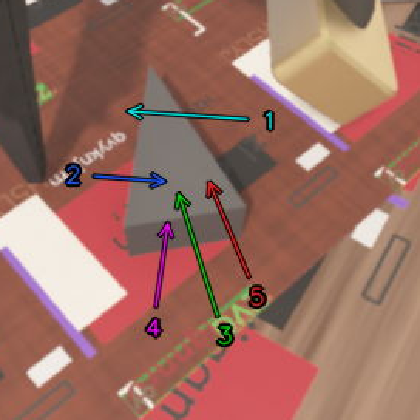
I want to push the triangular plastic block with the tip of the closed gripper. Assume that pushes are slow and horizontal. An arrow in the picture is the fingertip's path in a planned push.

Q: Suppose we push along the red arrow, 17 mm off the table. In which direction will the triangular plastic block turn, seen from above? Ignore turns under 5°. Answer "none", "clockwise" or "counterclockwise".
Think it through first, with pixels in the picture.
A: The push goes from [248, 277] to [209, 182].
In the picture, it goes mostly up.
The center of mass is at [172, 177].
The push's line passes right of the center of mass.
Pushing up, right of the center of mass, turns it counterclockwise.
Answer: counterclockwise
